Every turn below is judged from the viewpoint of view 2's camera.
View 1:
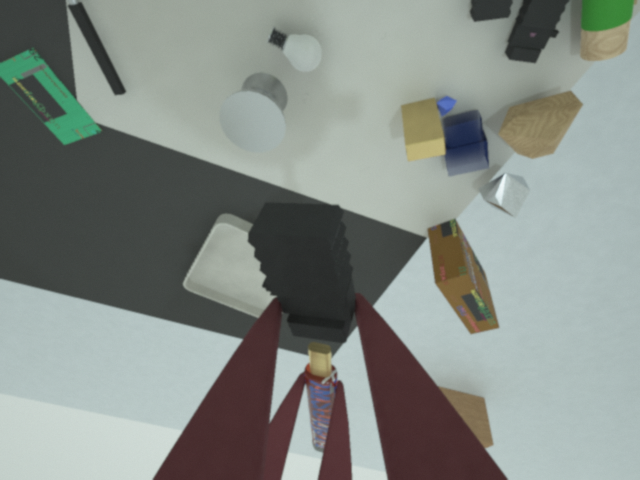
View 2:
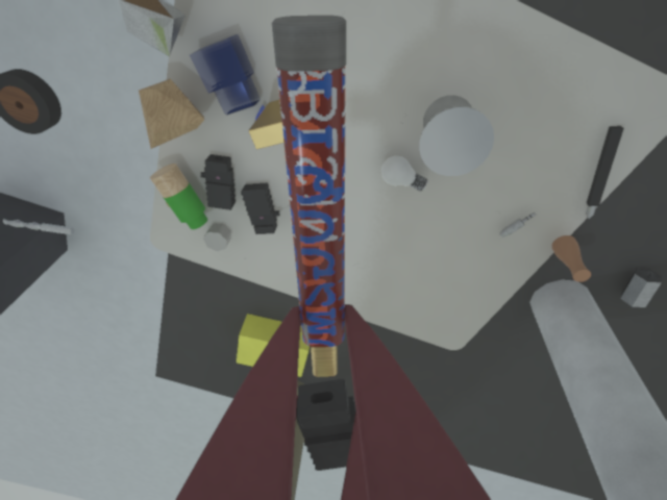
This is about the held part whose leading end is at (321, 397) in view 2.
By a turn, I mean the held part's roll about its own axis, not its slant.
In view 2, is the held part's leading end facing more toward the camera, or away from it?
toward
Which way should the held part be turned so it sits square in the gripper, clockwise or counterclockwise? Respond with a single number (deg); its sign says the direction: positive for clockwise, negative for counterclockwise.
17
